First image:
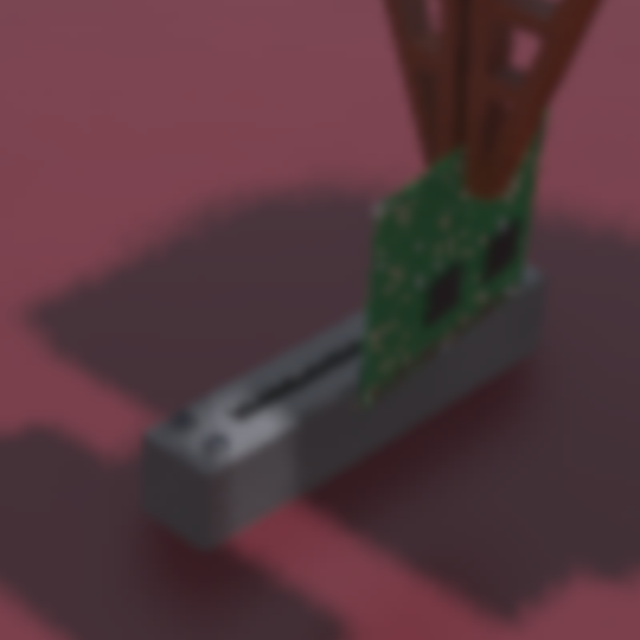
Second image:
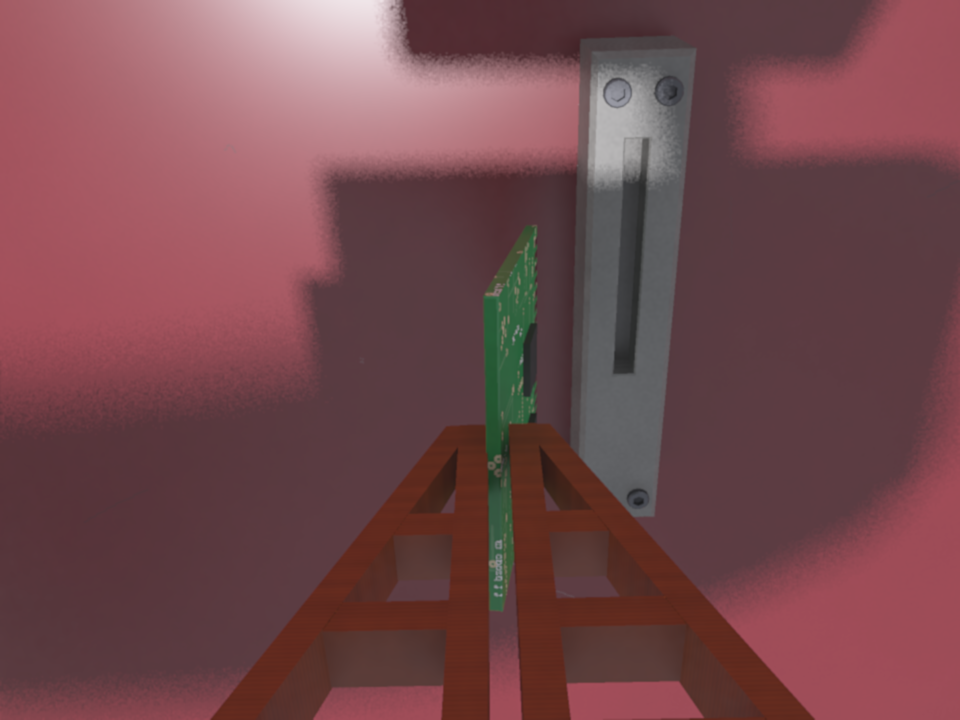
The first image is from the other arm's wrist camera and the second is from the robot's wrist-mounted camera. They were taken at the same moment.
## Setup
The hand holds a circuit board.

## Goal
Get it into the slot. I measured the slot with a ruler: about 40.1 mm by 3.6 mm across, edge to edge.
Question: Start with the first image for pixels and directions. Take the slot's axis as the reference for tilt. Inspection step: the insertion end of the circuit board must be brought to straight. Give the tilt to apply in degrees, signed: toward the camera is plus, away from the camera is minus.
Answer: 13°

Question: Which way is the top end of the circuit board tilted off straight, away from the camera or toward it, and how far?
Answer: Toward the camera, 13 degrees

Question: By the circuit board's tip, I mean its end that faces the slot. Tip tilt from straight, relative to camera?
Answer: 13° away from the camera.

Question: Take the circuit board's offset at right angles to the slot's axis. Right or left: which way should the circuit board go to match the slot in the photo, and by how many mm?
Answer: Left, 18.9 mm

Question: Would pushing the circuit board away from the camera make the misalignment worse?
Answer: No

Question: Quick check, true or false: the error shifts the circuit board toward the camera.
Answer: True
